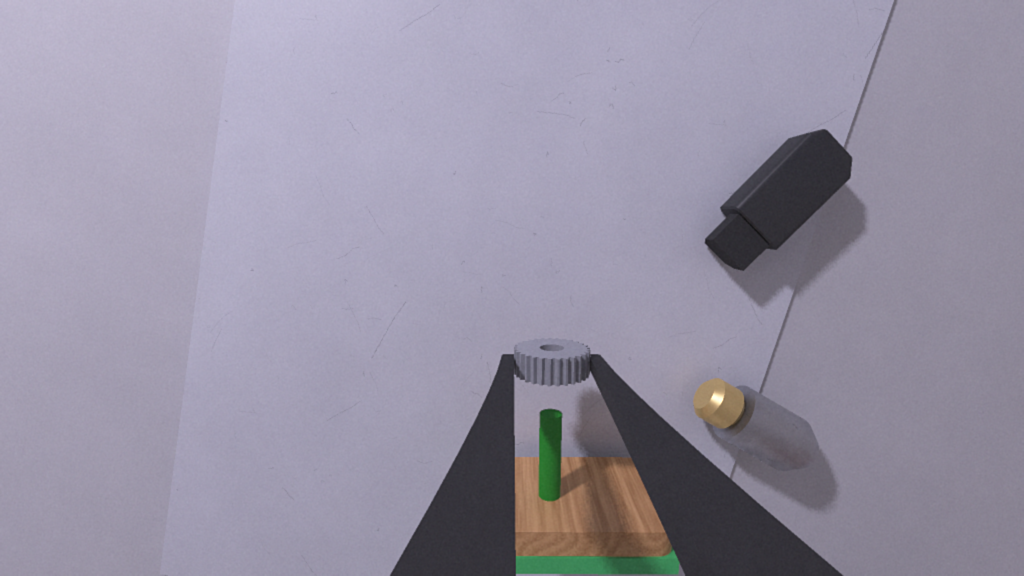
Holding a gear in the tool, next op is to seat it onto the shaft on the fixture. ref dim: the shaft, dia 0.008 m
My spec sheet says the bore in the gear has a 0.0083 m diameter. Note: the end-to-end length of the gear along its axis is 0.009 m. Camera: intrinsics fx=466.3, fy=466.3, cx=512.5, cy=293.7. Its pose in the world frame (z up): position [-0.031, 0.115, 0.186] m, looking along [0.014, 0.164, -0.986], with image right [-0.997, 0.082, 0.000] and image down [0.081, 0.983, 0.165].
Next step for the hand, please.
It's lined up and straight, so guide it straight on.

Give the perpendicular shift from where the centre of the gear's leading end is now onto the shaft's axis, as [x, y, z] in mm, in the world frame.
[0.0, 0.0, 0.0]

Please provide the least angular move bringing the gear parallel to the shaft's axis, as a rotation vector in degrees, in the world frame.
[0, 0, 0]

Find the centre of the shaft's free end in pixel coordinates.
(550, 413)

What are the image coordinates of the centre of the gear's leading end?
(551, 372)

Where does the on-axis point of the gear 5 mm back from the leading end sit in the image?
(551, 358)

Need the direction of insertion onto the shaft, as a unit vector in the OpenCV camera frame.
[0.00, 0.99, 0.16]

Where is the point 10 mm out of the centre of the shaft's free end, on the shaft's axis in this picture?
(551, 385)

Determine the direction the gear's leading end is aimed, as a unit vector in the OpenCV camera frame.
[0.00, 0.99, 0.17]

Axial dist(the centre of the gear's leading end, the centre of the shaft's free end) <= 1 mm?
No

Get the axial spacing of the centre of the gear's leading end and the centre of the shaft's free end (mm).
15

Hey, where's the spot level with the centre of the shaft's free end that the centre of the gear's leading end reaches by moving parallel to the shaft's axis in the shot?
(550, 413)

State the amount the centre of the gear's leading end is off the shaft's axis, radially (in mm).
0
